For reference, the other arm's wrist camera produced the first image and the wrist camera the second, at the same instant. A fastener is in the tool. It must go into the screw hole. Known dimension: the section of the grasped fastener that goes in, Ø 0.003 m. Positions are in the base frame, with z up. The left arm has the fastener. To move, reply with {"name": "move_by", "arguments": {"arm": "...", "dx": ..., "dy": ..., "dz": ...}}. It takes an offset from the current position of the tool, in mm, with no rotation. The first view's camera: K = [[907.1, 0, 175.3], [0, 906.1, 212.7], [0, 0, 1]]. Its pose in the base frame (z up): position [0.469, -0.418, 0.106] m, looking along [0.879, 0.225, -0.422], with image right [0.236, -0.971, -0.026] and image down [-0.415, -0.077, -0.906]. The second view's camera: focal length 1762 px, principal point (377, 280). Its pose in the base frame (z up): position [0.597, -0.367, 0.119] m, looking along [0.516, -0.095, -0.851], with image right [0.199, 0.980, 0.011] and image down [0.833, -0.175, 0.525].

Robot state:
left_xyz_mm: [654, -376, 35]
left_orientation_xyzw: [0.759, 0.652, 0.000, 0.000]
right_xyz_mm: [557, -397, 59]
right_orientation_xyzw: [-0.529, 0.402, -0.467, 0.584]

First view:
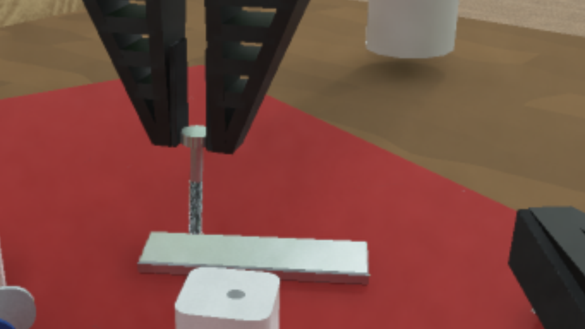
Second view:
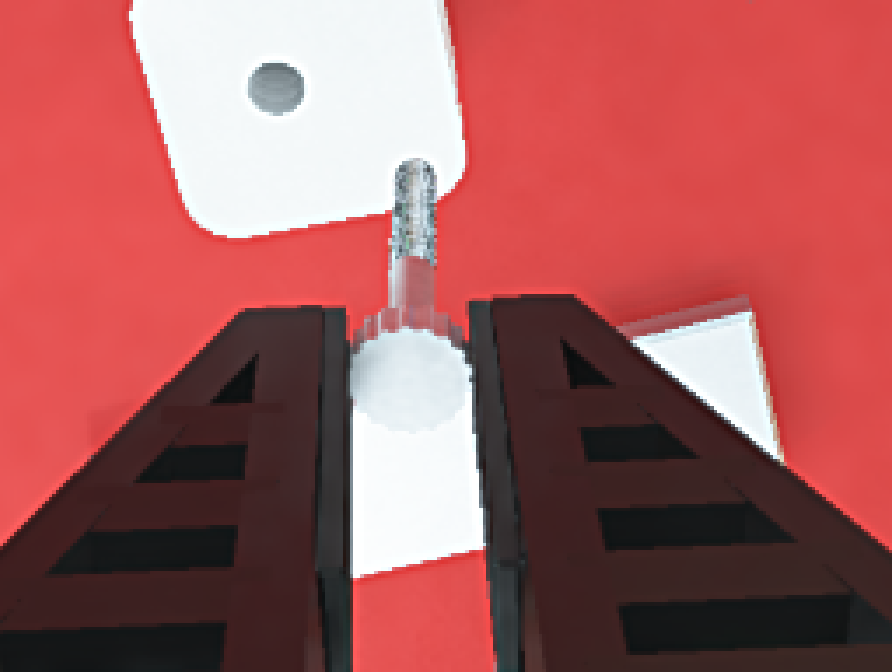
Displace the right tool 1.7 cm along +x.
{"name": "move_by", "arguments": {"arm": "right", "dx": 17, "dy": 0, "dz": 0}}

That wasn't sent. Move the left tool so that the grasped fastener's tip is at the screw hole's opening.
{"name": "move_by", "arguments": {"arm": "left", "dx": -2, "dy": -10, "dz": -15}}
